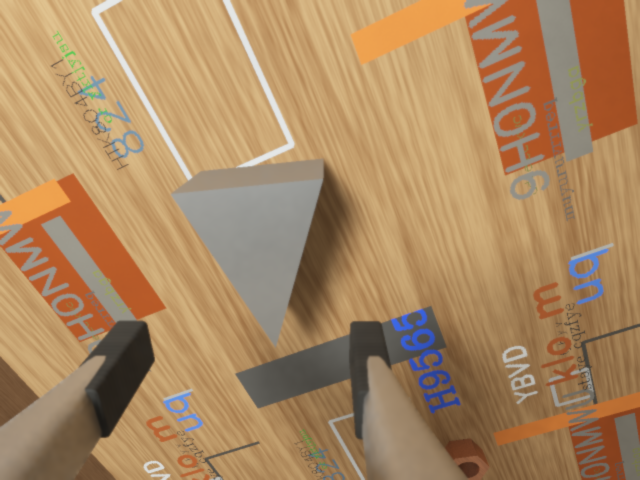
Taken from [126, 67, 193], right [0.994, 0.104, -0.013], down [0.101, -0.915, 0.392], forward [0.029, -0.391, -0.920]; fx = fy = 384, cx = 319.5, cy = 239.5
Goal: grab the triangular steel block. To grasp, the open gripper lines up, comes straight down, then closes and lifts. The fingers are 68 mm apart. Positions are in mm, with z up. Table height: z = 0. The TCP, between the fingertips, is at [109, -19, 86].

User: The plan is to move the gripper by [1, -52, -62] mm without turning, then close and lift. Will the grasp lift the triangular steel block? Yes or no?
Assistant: No

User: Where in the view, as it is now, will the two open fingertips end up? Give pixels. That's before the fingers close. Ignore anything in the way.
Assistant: [207, 346] and [331, 346]

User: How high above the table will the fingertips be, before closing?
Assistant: 24 mm
